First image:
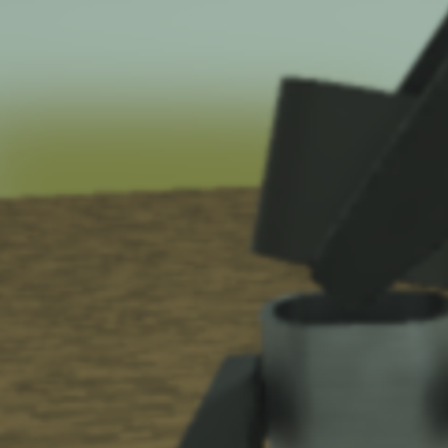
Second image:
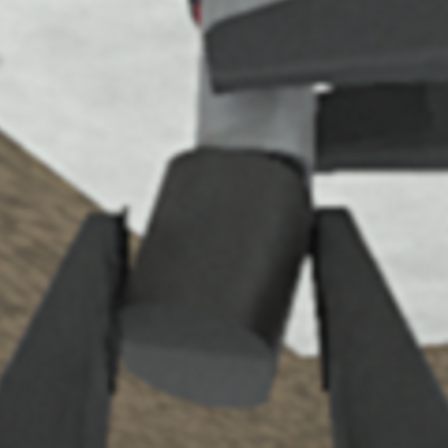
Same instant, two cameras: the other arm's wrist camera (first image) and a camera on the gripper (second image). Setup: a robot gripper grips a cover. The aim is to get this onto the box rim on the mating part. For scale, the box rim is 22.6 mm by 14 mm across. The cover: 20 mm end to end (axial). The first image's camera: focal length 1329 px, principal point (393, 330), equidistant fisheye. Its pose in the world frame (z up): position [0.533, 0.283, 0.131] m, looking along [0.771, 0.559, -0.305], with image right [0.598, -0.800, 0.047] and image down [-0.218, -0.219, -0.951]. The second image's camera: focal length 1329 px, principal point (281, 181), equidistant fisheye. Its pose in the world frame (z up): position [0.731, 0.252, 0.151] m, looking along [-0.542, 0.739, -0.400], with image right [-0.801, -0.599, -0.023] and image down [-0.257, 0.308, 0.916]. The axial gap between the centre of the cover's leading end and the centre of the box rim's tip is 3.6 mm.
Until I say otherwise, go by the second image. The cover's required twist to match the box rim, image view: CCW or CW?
CCW
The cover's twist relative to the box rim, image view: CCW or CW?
CW
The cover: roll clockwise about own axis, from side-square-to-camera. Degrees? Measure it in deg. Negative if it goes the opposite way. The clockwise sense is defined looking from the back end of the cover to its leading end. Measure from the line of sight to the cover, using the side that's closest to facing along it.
-6.9
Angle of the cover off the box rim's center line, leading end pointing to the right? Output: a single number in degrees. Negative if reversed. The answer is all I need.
12.6
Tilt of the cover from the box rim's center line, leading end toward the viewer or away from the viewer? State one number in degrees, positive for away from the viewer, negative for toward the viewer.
11.6
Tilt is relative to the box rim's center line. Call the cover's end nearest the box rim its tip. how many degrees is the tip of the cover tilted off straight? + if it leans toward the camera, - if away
-11.6°
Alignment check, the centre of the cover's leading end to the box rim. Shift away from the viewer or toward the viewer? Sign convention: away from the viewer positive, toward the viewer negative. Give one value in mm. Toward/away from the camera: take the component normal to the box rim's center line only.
0.6
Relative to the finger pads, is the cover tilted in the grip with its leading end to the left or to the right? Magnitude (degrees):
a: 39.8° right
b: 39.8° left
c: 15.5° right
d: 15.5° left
c
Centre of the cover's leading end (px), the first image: (363, 272)
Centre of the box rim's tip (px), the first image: (359, 307)
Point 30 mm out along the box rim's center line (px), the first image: (349, 43)
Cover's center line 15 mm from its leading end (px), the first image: (387, 143)
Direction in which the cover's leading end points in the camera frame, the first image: [-0.18, 0.98, 0.09]
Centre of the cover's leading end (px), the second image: (239, 208)
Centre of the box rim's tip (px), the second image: (254, 181)
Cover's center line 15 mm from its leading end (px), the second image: (206, 319)
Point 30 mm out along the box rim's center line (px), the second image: (247, 430)
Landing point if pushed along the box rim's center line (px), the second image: (240, 179)
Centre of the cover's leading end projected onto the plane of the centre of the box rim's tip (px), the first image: (364, 302)
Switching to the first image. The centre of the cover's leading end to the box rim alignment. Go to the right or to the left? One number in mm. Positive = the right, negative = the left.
-0.7
